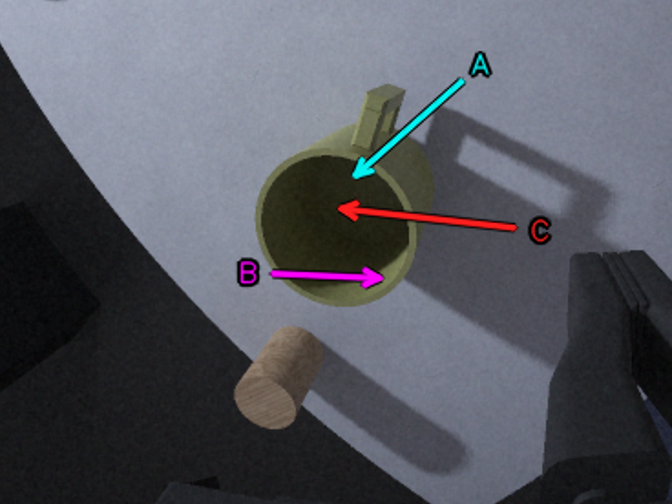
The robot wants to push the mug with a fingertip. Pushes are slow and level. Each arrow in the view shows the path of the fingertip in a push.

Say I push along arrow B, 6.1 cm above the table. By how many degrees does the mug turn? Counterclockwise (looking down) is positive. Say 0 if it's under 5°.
38
